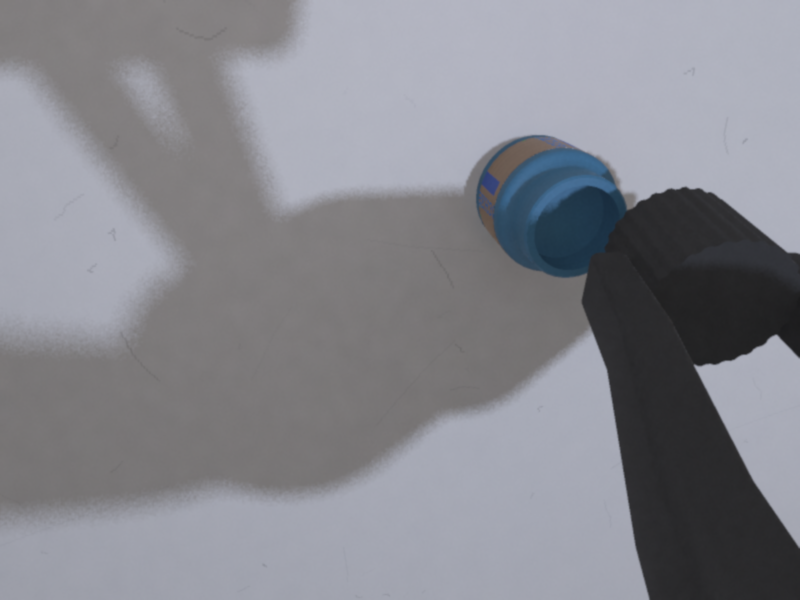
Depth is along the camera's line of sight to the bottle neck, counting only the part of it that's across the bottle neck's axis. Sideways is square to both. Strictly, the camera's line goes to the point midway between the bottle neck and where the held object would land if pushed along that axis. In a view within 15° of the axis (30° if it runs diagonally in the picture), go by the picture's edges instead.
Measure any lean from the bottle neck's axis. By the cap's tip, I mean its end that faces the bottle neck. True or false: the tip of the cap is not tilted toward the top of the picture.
False

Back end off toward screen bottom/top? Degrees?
Toward screen bottom, 10°

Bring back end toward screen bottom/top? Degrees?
Toward screen top, 10°

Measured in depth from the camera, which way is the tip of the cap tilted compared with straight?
Away from the camera

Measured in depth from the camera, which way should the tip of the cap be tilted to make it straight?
Toward the camera

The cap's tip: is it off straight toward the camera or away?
Away, by 4°.

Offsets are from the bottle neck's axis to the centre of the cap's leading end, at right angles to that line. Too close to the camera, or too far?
Too far.

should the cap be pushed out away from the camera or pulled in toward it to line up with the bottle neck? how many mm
pulled in toward the camera, 20.4 mm

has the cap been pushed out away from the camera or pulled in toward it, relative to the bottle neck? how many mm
pushed out away from the camera, 20.4 mm
